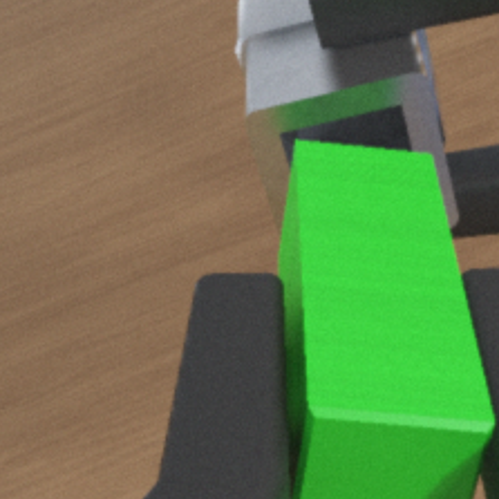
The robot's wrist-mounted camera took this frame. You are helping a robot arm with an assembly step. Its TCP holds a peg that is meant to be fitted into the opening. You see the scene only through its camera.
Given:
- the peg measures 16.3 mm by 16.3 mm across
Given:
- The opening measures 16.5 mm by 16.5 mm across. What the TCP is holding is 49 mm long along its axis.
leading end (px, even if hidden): (352, 202)
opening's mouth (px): (353, 171)
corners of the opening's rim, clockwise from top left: (279, 133), (401, 104), (426, 208), (309, 234)
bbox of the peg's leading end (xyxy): [284, 142, 424, 259]
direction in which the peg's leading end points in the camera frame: [0.00, -0.52, 0.85]
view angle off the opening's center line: 30 degrees
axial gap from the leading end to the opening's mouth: 15.5 mm
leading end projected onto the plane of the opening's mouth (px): (345, 142)
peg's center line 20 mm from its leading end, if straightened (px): (364, 297)

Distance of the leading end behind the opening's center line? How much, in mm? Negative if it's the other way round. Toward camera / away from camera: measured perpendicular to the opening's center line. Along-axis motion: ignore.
-4.6

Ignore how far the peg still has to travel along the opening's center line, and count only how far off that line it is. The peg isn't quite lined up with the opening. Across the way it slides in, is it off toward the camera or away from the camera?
toward

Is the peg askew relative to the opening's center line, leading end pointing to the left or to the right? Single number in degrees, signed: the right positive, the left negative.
0

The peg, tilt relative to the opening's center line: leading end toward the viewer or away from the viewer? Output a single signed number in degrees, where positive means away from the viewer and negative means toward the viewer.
0

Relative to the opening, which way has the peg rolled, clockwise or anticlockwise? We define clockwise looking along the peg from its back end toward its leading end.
clockwise

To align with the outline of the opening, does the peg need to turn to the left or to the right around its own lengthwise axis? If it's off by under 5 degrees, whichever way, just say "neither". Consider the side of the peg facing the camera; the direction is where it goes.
left

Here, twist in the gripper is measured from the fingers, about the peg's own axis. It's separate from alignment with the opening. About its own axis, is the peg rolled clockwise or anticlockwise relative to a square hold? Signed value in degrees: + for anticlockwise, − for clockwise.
-8

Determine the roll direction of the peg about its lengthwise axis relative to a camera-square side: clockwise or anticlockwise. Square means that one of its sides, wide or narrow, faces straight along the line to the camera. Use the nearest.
clockwise

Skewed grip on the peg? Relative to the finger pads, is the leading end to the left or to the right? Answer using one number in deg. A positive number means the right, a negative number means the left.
0
